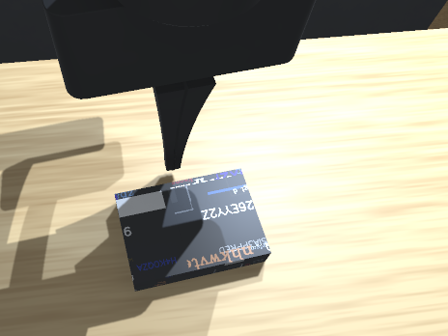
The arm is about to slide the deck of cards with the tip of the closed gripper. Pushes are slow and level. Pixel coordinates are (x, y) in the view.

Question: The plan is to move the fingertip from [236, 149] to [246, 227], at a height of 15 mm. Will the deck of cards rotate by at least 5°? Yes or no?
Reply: Yes
